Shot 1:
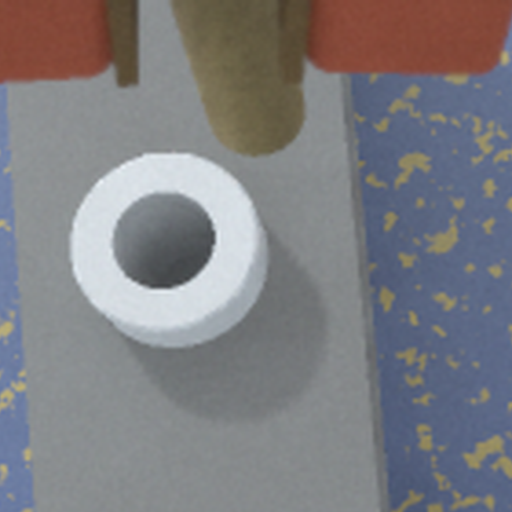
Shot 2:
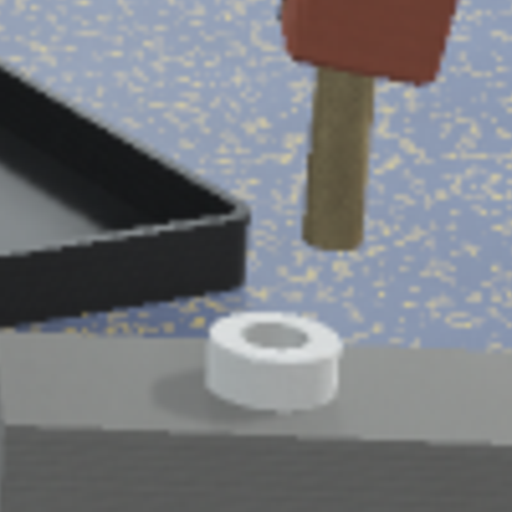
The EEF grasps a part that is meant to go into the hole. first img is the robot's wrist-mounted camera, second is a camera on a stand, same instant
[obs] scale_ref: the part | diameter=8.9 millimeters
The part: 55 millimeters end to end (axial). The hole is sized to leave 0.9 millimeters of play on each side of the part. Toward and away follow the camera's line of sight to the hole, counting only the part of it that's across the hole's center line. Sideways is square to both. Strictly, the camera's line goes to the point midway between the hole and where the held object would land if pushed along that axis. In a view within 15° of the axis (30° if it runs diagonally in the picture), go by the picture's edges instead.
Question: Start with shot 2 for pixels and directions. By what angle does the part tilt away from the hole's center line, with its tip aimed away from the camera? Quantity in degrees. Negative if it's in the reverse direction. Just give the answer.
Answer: 3
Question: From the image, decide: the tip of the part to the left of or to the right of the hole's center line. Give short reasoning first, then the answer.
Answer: Tip at (332,239), hole at (274,335)
Gap along the axis ≈ 20.5 mm
Pushed straight in, it lands at (321,369)
Its miss has a component of 49.2 px to the right
Scale that way ≈ 6.76 px/mm
Offset = 49.2 / 6.76 = 7.3 mm
Answer: right
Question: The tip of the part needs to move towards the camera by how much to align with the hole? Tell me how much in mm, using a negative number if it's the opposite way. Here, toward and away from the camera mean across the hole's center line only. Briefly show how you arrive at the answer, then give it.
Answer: Shot 2: tip at (332,239), hole at (274,335)
Shot 1: tip at (256,111), hole at (163,240)
Let g be the gap along the axis, d the offset away from shot 2's camera, and s the offset to the right in shot 2
s ≈ 7.3 mm
In shot 2 it looks 14.7 mm out along the axis: 0.93 g + 0.37 d = 14.7
In shot 1 it looks 13.7 mm across the axis (right is positive): -0.81 d + 0.59 s = 13.7
Solving: g = 20.4 mm, d = -11.6 mm
Answer: -11.6
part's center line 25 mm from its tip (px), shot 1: (231,8)
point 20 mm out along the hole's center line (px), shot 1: (125,184)
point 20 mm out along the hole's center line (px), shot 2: (284,211)
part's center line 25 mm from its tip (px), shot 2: (345,81)
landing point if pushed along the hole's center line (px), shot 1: (280,176)
